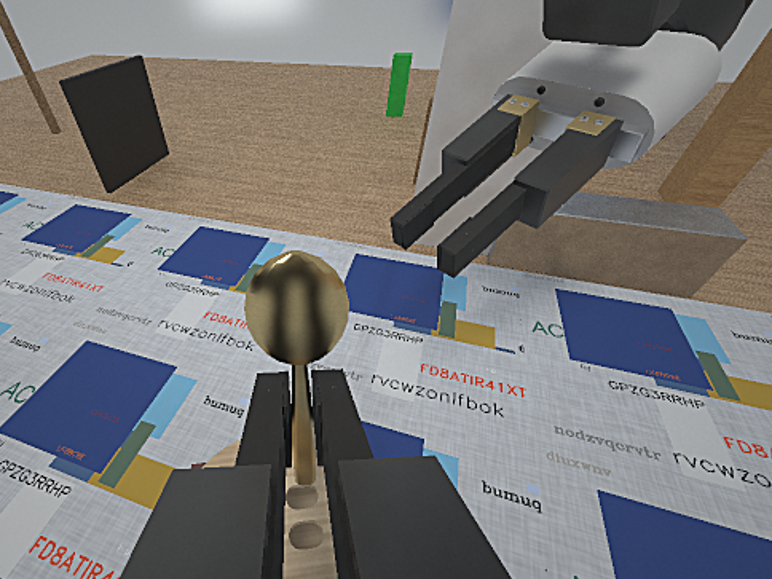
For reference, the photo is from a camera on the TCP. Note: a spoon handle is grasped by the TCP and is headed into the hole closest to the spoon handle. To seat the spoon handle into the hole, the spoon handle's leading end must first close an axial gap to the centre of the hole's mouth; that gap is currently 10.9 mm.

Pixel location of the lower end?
(305, 482)

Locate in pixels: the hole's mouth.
(301, 496)

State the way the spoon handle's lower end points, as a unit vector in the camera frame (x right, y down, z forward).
[0.03, 0.71, 0.71]

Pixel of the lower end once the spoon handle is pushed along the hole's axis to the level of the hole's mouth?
(305, 490)

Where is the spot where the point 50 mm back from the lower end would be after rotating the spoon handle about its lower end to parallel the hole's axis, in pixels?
(303, 434)

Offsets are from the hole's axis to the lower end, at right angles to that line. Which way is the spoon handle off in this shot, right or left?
It's off to the right.
